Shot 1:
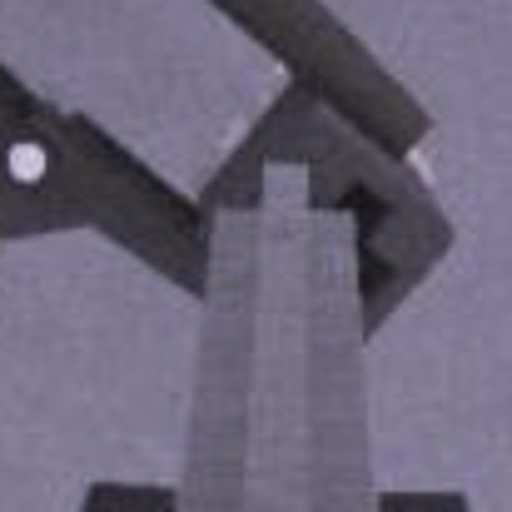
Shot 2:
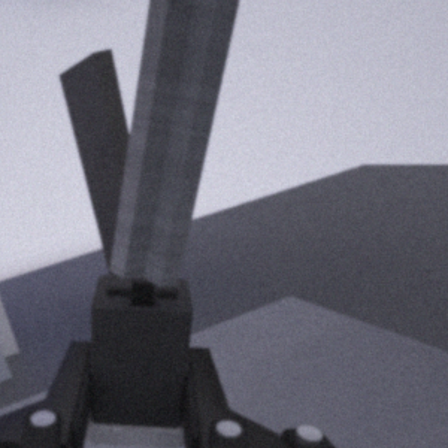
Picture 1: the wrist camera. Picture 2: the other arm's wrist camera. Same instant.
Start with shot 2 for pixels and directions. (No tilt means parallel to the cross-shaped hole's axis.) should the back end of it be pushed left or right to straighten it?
left
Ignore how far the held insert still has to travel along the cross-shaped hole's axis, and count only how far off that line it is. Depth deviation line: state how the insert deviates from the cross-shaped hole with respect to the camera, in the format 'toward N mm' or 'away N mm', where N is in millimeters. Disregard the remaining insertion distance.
toward 7.4 mm
